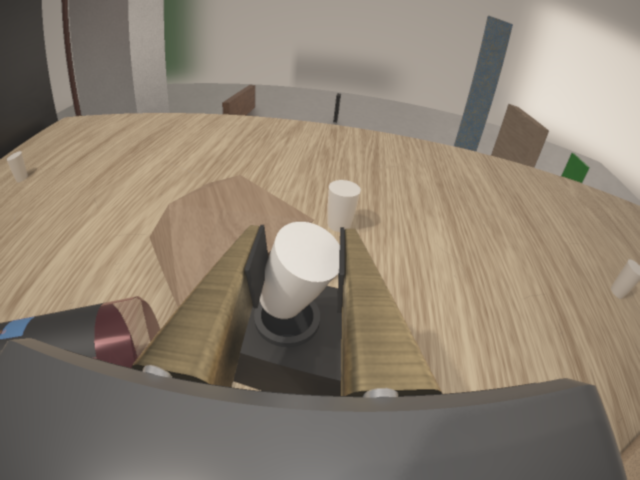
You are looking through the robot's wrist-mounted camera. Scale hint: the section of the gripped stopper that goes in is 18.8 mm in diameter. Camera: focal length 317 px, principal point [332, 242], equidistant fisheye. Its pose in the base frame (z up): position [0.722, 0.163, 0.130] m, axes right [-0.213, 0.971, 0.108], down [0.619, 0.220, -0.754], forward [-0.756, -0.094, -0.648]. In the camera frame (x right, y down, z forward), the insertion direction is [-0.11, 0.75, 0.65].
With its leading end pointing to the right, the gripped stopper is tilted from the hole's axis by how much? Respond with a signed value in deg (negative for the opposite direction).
-16
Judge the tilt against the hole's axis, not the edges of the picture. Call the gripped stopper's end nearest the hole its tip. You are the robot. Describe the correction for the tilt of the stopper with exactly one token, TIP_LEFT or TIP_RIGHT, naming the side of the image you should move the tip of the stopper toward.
TIP_RIGHT
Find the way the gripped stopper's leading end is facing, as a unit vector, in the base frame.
[-0.09, -0.32, -0.94]
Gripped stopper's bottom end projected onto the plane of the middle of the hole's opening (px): [281, 314]
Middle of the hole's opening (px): [287, 314]
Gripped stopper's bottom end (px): [281, 297]
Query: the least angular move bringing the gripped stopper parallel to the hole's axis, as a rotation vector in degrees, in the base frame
[19, -5, 0]
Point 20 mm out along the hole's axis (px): [287, 278]
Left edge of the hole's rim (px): [260, 314]
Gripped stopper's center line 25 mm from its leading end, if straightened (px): [281, 243]
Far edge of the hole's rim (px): [286, 294]
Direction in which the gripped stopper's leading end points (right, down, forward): [-0.39, 0.58, 0.71]
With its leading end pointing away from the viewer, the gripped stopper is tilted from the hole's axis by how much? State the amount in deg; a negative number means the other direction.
11
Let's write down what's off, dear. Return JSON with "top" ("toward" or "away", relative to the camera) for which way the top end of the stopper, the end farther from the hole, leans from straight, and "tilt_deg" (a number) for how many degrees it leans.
{"top": "toward", "tilt_deg": 11}
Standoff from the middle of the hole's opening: 0.99 cm
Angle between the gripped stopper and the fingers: 79°
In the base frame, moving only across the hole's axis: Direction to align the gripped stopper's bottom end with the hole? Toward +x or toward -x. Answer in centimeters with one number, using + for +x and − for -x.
-0.05
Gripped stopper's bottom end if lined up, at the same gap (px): [287, 298]
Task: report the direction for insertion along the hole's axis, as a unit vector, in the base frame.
[0.00, 0.00, -1.00]
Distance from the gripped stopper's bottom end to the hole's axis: 0.20 cm
